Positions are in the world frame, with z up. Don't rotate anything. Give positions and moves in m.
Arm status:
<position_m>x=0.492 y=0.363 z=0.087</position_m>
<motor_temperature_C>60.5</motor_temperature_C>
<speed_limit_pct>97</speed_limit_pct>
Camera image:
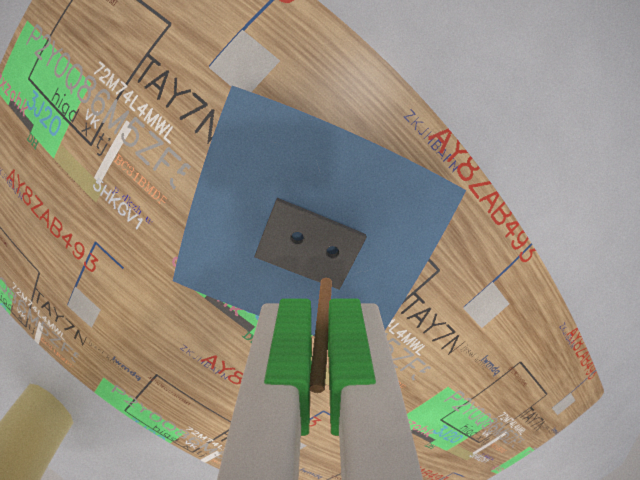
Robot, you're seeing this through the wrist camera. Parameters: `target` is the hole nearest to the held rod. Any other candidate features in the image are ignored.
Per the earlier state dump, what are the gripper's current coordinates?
x=0.492 y=0.363 z=0.087
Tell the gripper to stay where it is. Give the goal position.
x=0.492 y=0.363 z=0.087
